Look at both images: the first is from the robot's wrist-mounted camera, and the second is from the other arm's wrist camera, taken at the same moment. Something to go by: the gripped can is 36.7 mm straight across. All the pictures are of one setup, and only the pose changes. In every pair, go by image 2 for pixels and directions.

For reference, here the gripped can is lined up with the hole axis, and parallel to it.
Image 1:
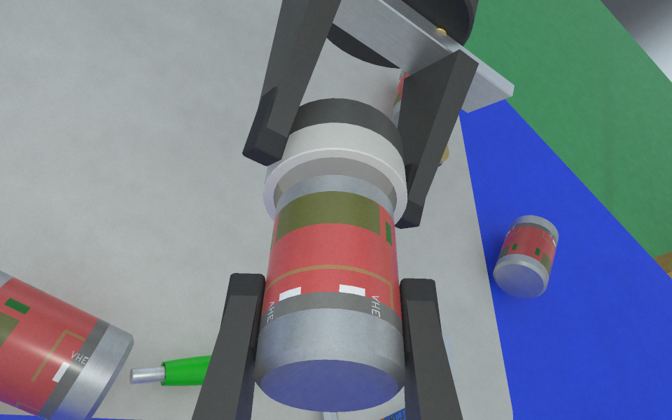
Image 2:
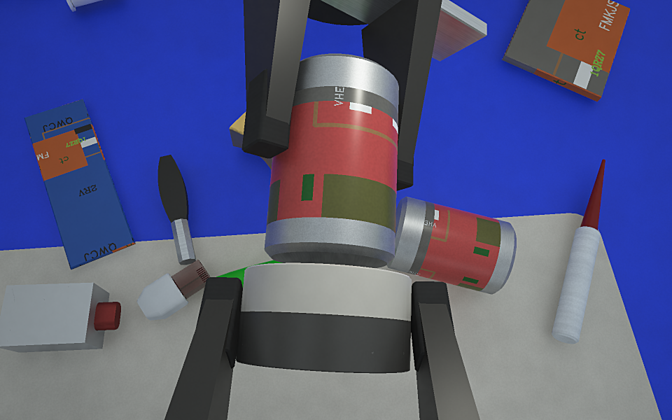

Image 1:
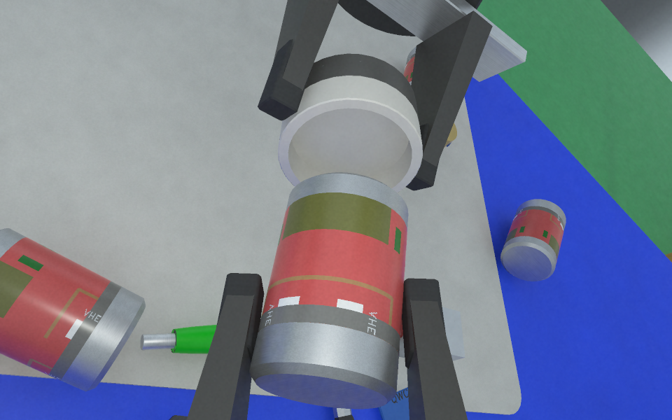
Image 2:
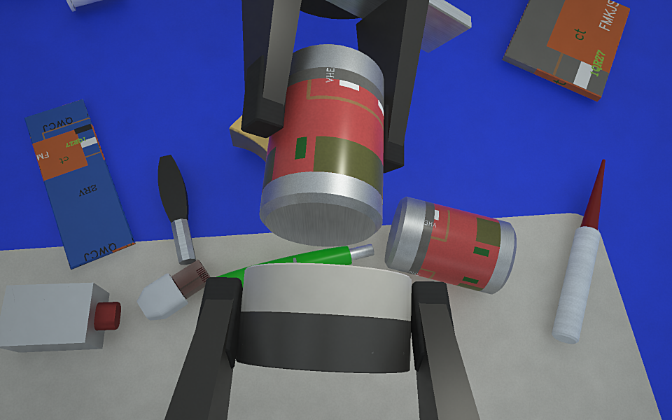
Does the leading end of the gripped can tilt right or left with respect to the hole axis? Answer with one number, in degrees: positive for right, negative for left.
0
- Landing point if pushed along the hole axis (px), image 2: (317, 276)
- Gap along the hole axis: 15 mm

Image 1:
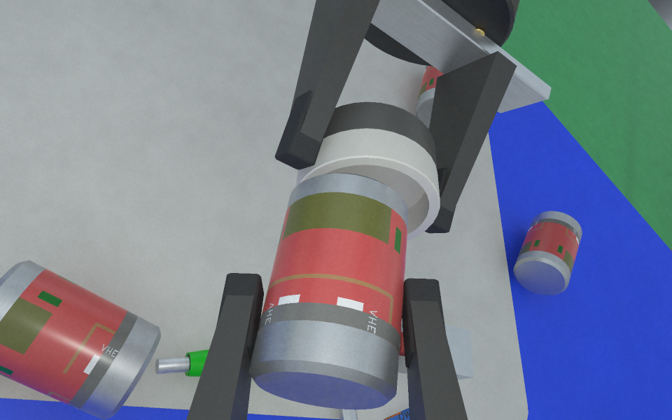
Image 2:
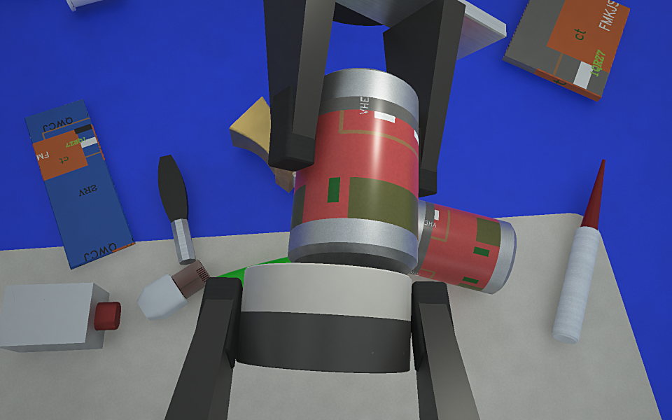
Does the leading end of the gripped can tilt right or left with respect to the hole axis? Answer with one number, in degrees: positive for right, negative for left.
-1
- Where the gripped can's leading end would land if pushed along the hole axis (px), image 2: (351, 276)
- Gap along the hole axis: 2 mm

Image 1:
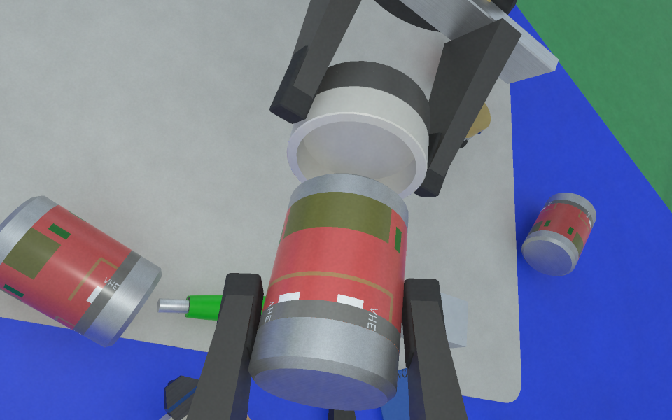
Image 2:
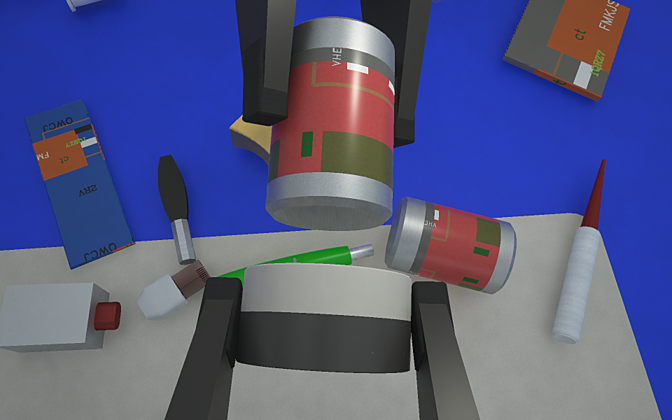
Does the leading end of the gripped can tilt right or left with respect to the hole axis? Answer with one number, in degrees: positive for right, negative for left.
1
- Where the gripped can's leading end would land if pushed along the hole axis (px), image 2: (325, 275)
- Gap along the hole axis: 16 mm

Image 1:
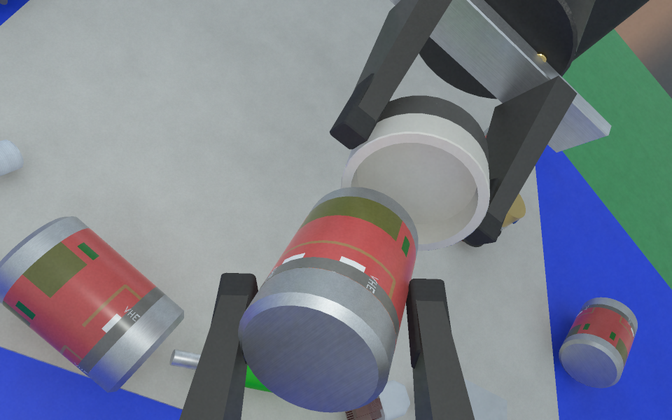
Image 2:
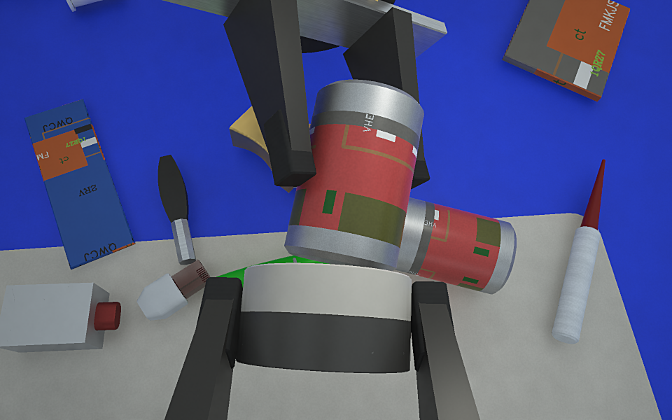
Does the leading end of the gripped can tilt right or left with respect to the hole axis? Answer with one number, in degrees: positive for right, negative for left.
-8
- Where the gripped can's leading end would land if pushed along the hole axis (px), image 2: (337, 282)
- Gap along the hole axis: 6 mm

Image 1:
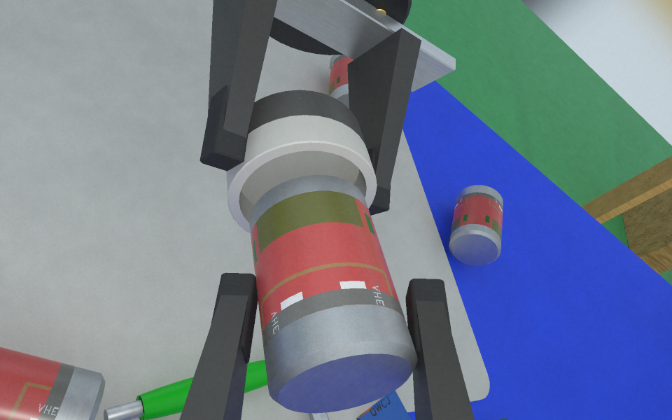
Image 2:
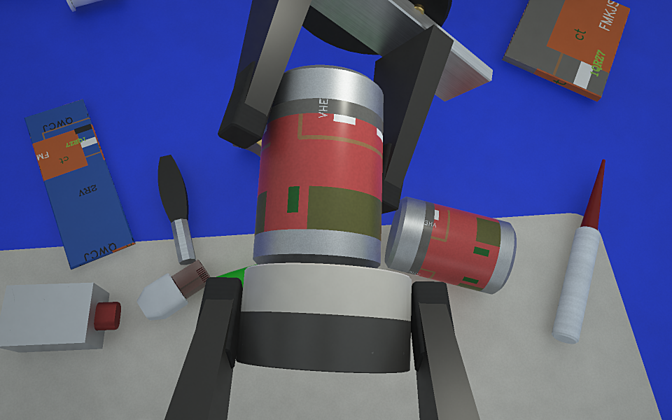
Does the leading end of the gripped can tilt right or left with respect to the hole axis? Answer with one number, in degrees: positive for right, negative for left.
1
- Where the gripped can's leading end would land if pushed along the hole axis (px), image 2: (316, 275)
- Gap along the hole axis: 2 mm
